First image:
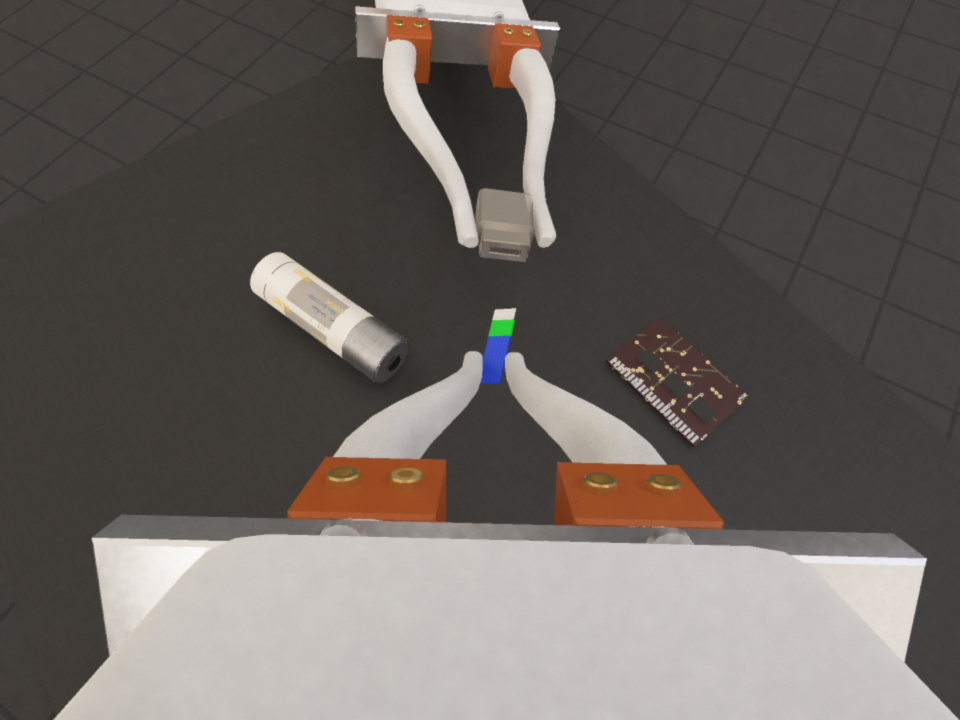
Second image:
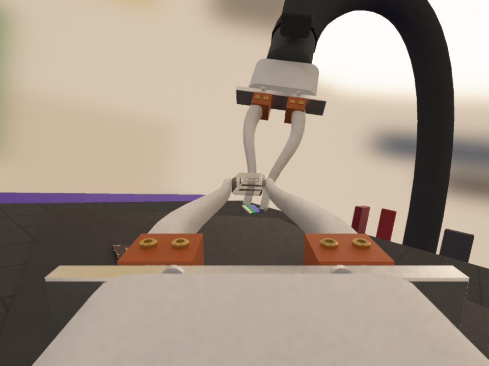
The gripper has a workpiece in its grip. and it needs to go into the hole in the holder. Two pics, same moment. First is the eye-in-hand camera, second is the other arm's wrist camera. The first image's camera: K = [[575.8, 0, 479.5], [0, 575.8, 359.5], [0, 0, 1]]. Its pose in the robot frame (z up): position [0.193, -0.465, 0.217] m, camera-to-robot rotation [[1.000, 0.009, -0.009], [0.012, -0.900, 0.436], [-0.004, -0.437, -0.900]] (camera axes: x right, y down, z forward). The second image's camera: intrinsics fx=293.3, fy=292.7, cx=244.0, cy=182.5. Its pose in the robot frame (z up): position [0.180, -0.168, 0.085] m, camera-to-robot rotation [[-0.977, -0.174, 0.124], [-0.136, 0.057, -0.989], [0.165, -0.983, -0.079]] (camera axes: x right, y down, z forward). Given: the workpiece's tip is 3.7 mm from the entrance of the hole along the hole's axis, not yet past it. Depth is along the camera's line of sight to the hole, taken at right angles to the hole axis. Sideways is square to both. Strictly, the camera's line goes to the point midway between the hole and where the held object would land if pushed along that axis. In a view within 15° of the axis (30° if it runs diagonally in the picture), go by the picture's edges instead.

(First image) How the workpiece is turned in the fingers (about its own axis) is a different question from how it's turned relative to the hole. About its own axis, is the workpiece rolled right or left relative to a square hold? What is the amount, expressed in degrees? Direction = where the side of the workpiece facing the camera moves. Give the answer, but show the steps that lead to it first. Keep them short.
Across its tip, its midline runs from (495, 310) to (516, 309)
Square in the fingers, that would run from (494, 307) to (517, 312)
So it's rolled about 30° left
Answer: Left, 30°

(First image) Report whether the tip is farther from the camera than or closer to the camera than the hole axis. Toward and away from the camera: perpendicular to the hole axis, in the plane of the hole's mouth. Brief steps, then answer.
The first image: tip at (506, 309), hole at (504, 251)
The second image: tip at (246, 209), hole at (252, 178)
Let g be the gap along the axis, d the offset away from the first image's camera, and s the offset to the right in the first image
s ≈ 0.0 mm
In the first image it looks 19.1 mm out along the axis: 0.69 g + 0.72 d = 19.1
In the second image it looks -19.7 mm out along the axis: 0.25 g - 0.9 d - 0.35 s = -19.7
Solving: g = 3.8 mm, d = 22.9 mm
Answer: Farther

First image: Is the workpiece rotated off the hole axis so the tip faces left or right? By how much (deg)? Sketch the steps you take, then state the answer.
Tip at (506, 309)
20 mm back along its center line: (493, 364)
If it were straight, that would be at (506, 358)
The difference has a component of 14.2 px left
At about 3.15 px/mm, that's 14.2 / 3.15 = 4.5 mm
Its back end leans asin(4.5 / 20) = 13° that way, so its tip points right
Answer: Right, 13°

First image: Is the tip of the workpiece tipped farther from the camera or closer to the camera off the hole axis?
Closer

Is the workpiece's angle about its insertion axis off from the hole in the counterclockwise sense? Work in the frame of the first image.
Yes.

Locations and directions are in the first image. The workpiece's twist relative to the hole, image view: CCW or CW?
CCW

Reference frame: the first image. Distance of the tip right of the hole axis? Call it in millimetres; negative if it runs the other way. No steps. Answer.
0.0

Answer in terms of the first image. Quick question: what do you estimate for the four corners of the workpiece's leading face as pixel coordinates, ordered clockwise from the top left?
(495, 309), (516, 308), (517, 309), (496, 311)

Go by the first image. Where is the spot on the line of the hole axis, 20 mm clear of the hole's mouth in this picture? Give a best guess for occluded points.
(505, 300)

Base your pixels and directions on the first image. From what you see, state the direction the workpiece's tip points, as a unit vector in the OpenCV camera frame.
[0.23, -0.91, 0.36]

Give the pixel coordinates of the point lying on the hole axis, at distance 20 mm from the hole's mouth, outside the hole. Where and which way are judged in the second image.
(255, 173)

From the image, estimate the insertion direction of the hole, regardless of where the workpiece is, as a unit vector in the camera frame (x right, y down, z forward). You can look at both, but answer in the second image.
[-0.16, 0.22, -0.96]

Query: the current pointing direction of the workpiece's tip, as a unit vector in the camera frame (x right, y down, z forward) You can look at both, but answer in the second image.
[-0.33, -0.05, -0.94]

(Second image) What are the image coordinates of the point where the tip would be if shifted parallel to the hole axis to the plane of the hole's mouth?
(245, 211)

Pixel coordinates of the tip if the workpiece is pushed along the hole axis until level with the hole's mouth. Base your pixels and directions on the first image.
(505, 301)

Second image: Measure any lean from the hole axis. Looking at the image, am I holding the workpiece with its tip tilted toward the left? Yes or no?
Yes

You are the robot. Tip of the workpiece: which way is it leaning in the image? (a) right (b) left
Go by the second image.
b

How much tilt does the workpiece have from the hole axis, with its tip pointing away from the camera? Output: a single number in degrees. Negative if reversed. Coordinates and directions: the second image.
-9
